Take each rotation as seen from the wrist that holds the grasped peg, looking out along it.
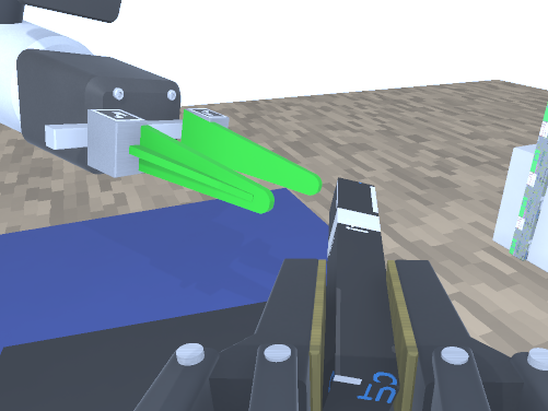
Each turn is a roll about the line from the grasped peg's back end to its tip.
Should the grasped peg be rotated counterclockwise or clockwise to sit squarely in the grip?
counterclockwise
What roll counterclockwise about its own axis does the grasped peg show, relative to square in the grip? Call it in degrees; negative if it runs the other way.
-13
